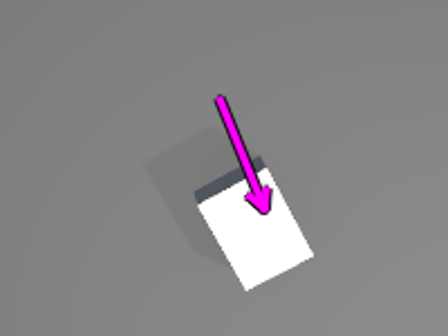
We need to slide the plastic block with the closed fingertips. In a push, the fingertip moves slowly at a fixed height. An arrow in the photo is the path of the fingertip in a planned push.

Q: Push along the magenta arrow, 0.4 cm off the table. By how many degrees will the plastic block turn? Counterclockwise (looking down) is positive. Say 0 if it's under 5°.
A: -29
